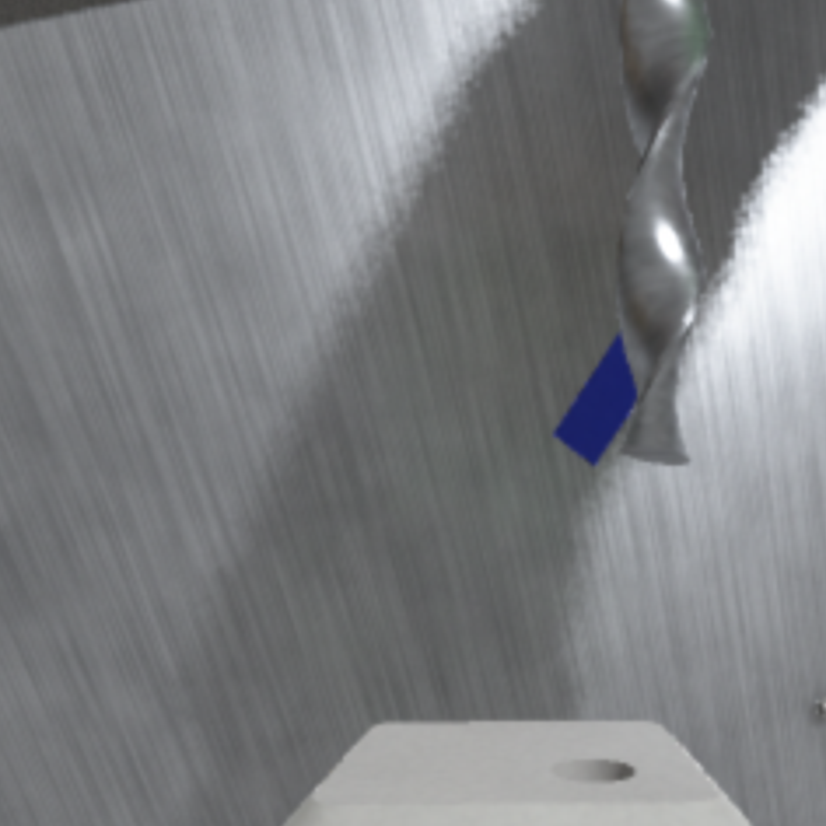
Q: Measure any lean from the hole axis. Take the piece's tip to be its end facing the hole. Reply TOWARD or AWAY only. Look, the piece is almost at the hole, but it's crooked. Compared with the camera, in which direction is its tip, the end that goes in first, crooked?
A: TOWARD

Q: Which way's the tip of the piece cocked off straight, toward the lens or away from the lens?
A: Toward

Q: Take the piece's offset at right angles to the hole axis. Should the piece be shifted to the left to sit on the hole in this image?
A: Yes

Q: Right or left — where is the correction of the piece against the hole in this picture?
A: Left
